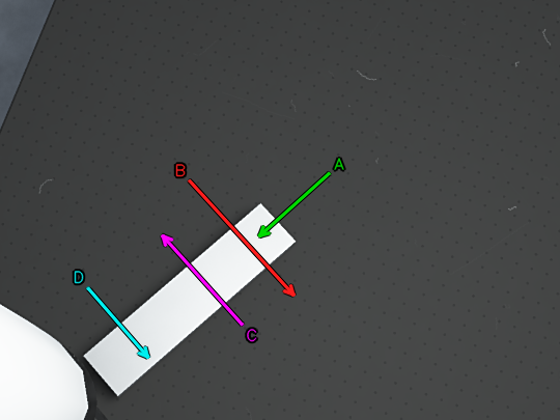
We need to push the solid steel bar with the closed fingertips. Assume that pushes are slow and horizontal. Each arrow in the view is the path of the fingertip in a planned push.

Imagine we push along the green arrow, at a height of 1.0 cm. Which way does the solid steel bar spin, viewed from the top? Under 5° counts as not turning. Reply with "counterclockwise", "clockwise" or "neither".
neither
